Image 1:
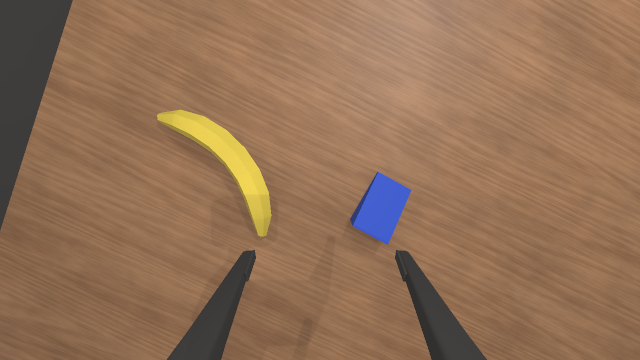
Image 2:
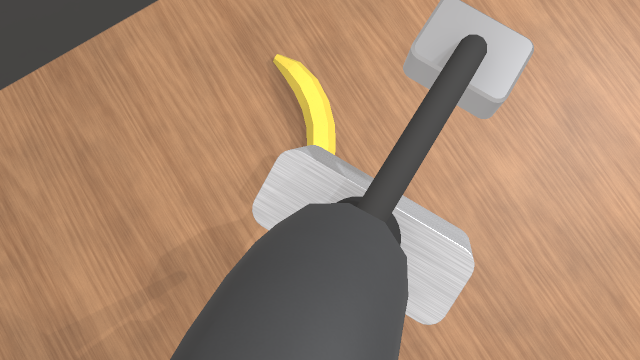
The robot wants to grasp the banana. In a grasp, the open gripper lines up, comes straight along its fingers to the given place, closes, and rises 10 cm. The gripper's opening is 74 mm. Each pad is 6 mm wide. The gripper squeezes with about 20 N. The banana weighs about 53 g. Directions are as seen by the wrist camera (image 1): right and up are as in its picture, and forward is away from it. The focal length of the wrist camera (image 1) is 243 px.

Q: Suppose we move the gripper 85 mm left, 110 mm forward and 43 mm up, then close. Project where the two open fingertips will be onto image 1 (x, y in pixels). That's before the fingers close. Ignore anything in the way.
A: (199, 176) and (274, 175)

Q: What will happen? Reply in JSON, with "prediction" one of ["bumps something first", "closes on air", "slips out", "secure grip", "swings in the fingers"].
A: {"prediction": "secure grip"}

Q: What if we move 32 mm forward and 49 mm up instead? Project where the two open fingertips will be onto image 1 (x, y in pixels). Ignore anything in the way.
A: (268, 165) and (380, 164)

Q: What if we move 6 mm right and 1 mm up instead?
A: (267, 252) and (407, 252)

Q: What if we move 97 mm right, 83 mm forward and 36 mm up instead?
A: (391, 183) and (477, 182)

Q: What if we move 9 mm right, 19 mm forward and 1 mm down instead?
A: (278, 246) and (400, 246)
